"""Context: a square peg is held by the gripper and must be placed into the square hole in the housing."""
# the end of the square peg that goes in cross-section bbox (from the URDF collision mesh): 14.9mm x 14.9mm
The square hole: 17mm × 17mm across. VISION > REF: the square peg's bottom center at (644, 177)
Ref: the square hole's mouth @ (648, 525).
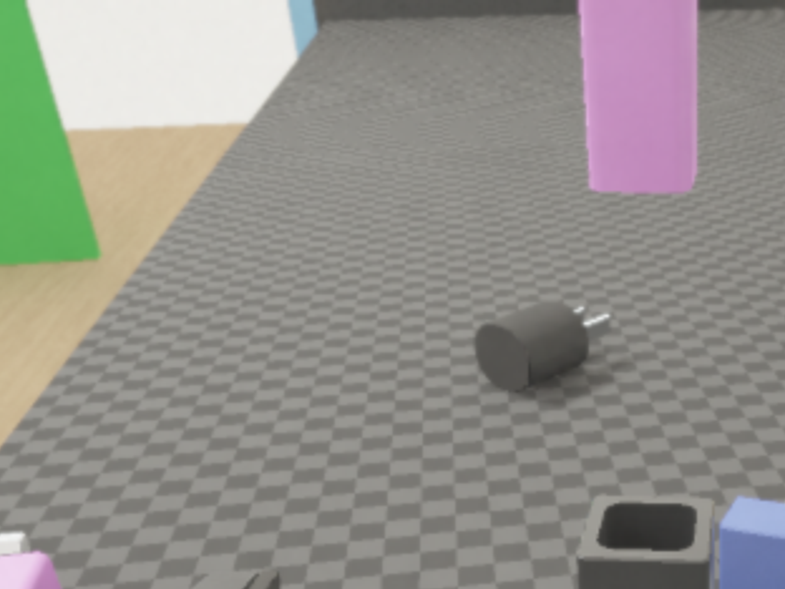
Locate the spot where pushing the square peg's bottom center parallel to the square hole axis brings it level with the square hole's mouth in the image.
(653, 521)

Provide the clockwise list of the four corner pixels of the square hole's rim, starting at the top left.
(606, 501), (698, 504), (692, 551), (594, 548)

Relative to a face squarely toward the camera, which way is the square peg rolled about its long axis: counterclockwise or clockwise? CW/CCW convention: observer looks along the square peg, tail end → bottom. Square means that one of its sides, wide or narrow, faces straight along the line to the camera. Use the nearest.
clockwise

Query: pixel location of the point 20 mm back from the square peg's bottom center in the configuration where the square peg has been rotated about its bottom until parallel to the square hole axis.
(641, 28)

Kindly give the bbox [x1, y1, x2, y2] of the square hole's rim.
[594, 501, 698, 551]

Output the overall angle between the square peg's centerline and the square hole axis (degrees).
3°
